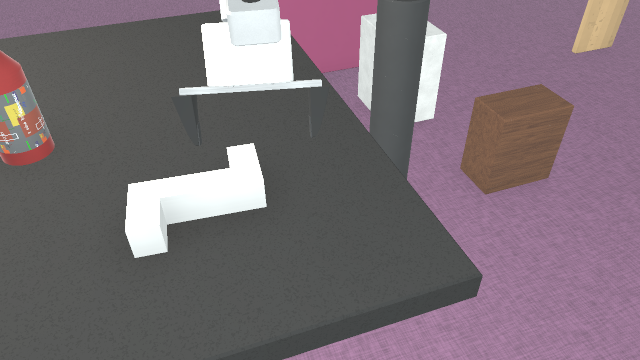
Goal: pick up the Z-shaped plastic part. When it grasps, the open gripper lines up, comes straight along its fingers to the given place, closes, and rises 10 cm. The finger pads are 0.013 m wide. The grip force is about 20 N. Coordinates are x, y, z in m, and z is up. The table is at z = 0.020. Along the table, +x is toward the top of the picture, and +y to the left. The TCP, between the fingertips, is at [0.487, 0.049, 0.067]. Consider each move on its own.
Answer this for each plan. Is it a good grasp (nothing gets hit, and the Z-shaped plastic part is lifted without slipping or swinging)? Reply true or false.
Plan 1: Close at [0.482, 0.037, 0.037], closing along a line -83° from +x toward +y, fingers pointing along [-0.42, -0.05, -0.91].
true
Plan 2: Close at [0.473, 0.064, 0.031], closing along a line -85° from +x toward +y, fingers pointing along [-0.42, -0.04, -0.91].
true
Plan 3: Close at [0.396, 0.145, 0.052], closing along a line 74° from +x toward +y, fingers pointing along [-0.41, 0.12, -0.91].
false
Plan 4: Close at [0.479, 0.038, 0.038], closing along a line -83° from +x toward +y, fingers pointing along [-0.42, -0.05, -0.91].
true
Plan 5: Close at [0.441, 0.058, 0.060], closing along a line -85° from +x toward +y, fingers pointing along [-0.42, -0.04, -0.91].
false
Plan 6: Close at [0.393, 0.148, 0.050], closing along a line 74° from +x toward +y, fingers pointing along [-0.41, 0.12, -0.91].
false
